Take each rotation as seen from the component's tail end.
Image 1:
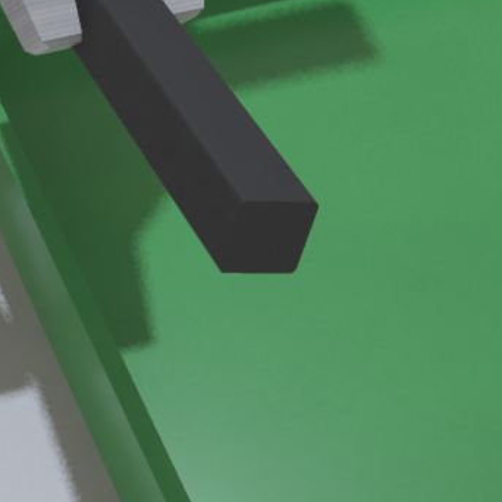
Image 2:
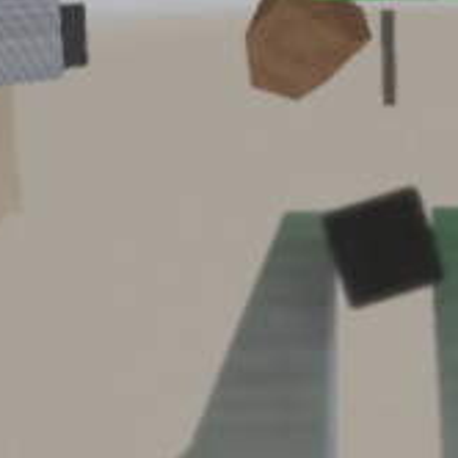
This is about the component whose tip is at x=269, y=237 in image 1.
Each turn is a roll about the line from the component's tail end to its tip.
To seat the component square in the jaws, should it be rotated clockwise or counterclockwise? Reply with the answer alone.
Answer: Clockwise

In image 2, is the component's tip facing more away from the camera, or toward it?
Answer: Away

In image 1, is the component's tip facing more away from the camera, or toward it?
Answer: Toward
